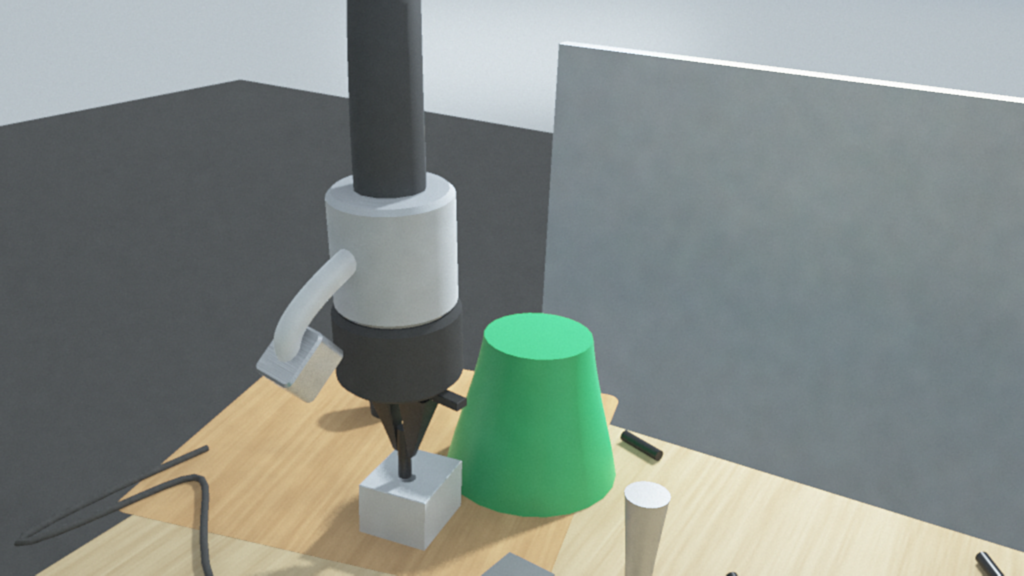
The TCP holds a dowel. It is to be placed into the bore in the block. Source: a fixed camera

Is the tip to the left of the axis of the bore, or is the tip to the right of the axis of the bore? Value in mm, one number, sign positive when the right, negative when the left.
-1.4
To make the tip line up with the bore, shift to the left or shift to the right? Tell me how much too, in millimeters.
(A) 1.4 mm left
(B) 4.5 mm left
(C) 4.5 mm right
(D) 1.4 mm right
D
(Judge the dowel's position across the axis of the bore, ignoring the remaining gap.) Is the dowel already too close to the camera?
Yes
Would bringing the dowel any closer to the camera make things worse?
Yes
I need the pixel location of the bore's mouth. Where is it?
(407, 477)
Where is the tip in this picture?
(405, 474)
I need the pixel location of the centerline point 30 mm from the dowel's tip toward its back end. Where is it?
(404, 434)
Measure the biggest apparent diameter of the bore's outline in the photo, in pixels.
17 px
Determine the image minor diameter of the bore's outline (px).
9 px
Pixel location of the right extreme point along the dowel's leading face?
(411, 474)
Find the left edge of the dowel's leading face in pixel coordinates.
(398, 475)
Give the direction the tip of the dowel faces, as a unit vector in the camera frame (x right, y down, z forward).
[-0.03, 0.90, 0.43]
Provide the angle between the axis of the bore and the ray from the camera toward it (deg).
57 degrees
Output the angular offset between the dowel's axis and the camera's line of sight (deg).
54 degrees
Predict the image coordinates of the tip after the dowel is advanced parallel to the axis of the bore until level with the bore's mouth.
(405, 479)
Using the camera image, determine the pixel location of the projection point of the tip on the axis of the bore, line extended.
(407, 473)
